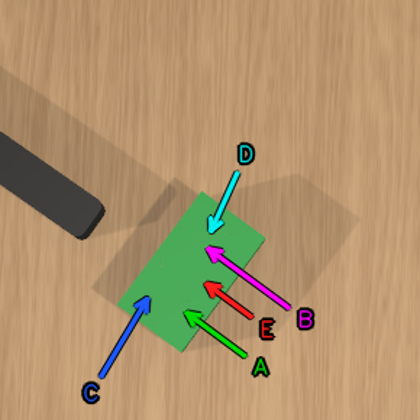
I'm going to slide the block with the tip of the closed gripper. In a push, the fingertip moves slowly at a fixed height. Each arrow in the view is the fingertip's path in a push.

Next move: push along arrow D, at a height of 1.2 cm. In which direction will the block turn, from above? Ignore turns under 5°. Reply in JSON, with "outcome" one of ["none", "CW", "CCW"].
{"outcome": "none"}
